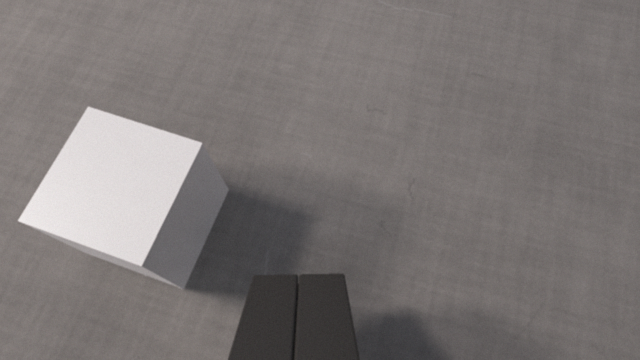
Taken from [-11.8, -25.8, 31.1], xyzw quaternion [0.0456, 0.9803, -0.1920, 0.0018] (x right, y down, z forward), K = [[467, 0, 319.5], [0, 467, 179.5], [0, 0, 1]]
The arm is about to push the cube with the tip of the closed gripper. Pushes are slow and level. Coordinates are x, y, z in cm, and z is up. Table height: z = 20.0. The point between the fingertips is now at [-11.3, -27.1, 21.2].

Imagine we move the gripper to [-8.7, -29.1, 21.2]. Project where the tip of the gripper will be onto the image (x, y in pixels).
[174, 224]

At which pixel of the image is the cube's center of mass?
[138, 203]

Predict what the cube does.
It slides along with almost no turn.
